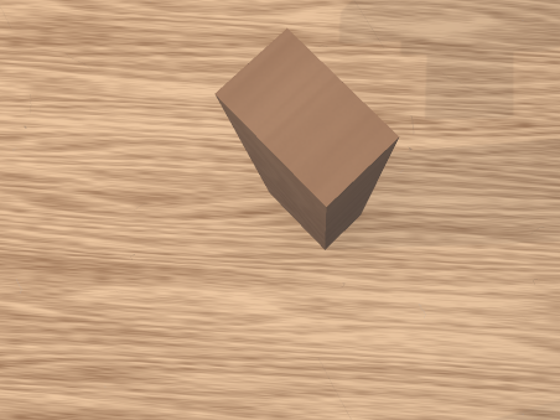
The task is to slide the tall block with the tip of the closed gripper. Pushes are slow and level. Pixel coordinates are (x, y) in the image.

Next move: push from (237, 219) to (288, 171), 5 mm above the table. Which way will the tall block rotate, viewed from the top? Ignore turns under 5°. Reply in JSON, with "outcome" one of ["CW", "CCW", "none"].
{"outcome": "CW"}
